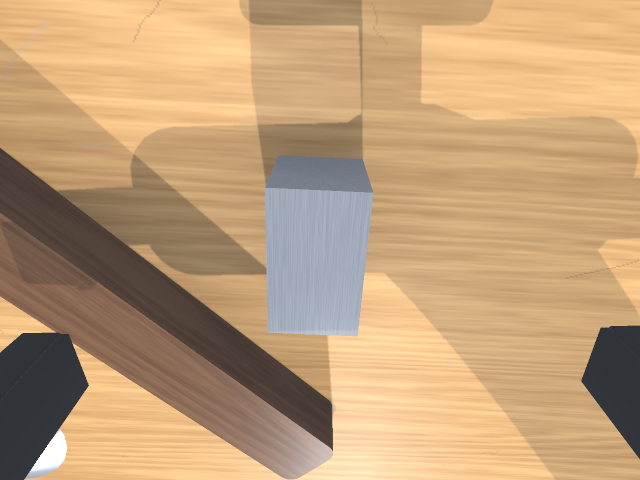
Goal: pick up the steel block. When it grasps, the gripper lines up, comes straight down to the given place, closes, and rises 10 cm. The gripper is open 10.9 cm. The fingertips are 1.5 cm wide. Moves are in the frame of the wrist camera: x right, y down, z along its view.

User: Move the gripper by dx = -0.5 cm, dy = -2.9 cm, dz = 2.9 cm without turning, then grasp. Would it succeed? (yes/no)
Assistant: yes

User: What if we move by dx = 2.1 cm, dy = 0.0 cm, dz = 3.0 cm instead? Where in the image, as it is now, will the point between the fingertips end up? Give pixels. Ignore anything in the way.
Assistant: [401, 325]

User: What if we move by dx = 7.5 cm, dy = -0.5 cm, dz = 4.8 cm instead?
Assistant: [549, 298]

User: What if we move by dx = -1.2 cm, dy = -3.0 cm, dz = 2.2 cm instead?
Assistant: [284, 222]

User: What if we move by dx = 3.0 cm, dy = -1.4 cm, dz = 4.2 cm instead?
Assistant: [419, 275]

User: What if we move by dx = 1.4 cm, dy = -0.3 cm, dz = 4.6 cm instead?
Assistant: [368, 305]

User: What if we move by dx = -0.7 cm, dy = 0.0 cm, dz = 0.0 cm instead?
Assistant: [300, 356]

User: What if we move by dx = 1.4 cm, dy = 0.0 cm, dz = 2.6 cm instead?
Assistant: [380, 329]
